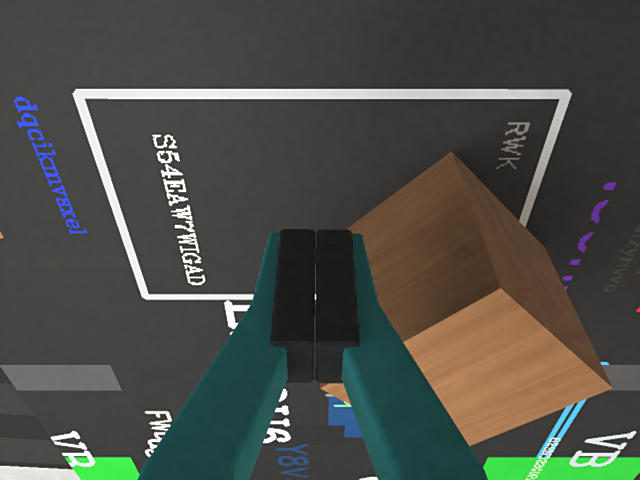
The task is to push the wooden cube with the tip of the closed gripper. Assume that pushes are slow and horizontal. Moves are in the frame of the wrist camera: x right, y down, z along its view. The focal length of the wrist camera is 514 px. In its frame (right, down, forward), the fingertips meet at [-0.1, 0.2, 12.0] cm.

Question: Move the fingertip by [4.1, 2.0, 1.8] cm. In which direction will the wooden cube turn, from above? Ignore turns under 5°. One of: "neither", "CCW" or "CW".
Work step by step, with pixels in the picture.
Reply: The push goes from [315, 249] to [470, 322].
In the picture, it goes mostly right.
The center of mass is at [447, 309]. Projected to the push's height, it's at [462, 373].
The push's line passes above the center of mass.
Pushing right, above the center of mass, turns it clockwise.
Answer: CW

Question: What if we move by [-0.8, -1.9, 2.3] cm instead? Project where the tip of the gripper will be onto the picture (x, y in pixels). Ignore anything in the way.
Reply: [289, 178]

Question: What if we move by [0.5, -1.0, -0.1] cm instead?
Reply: [338, 204]

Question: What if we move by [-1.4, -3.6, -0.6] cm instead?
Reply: [254, 88]
